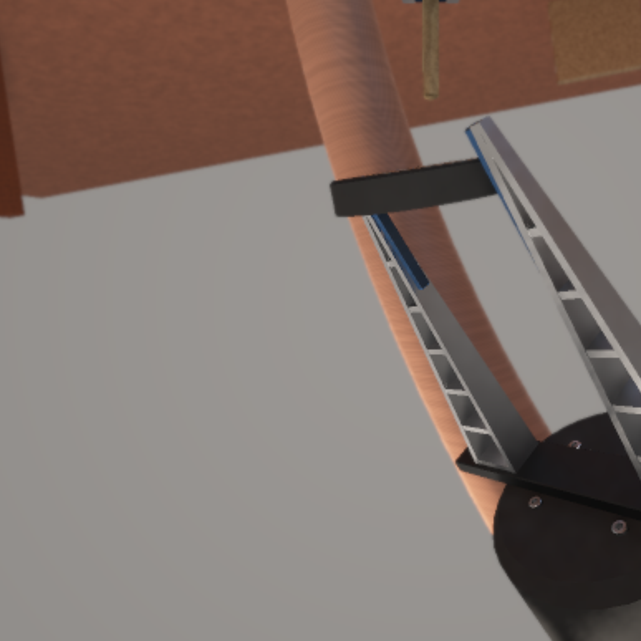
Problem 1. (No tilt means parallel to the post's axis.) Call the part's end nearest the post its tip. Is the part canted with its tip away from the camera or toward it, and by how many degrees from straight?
Tip toward the camera, 11°

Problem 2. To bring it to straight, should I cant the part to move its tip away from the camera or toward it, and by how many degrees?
Tip away from the camera, 11°

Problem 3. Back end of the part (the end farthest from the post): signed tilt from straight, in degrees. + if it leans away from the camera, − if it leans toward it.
11°

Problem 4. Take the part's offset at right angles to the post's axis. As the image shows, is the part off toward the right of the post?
No

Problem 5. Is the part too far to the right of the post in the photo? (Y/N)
N

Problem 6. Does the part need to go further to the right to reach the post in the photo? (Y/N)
Y

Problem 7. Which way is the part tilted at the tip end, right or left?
Left
